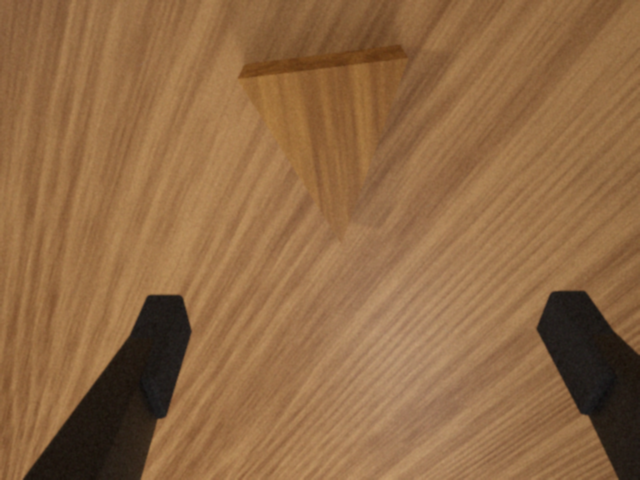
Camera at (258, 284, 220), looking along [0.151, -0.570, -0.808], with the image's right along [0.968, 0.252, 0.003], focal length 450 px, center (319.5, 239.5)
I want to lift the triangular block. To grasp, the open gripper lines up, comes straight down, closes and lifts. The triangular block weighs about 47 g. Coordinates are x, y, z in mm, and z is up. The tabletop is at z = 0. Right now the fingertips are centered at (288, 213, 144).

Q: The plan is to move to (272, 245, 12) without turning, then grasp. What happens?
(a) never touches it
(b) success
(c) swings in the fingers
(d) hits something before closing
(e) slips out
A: a

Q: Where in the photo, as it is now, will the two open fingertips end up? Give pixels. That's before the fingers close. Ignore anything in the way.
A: (229, 31) and (424, 28)
